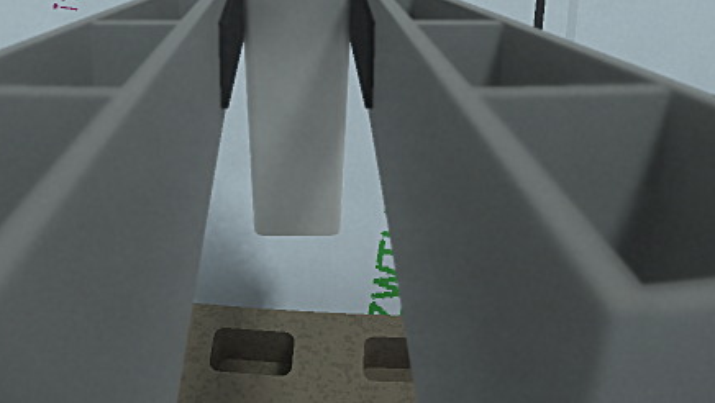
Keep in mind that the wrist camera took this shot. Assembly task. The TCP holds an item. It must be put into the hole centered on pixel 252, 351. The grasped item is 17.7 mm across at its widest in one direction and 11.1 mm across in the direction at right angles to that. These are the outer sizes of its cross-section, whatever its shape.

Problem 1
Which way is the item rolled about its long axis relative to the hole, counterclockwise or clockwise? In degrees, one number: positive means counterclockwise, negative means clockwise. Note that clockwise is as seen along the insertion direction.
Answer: 4.4

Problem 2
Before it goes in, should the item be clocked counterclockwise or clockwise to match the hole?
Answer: clockwise

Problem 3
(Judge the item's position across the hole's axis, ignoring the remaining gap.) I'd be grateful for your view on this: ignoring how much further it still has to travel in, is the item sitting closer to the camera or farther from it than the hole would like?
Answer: farther

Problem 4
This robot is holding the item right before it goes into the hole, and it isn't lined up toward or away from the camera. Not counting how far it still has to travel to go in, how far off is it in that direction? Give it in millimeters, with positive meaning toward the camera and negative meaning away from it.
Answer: -10.1 mm

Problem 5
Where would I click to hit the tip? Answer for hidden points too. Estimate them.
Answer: [297, 216]

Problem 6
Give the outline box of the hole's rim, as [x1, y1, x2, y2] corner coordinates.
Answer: [208, 326, 295, 376]

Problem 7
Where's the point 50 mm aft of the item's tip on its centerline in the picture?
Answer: [296, 22]

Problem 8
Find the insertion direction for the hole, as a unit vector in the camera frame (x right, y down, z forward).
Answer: [0.00, 0.82, 0.58]

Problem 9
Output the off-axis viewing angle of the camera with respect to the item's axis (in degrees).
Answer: 40.6°

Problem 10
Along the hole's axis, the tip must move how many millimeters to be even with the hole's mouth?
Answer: 36.5 mm

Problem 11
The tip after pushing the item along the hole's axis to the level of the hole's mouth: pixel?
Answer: [297, 314]
